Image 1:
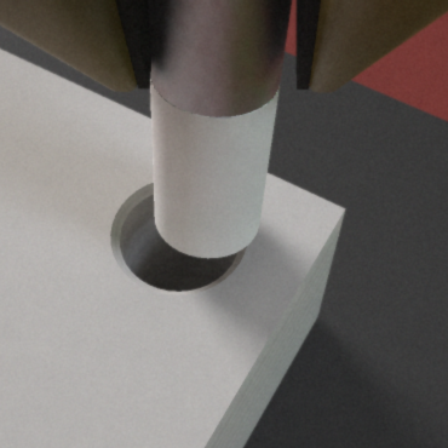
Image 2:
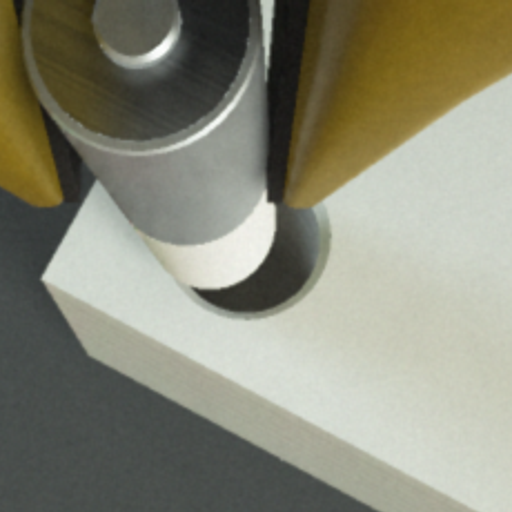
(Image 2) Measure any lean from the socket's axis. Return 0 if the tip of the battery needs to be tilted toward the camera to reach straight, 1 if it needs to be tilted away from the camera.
0

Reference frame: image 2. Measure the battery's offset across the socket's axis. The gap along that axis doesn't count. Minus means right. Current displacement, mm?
4 mm

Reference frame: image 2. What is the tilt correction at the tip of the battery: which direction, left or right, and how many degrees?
Left, 4°

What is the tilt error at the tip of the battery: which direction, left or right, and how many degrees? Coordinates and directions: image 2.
Right, 4°
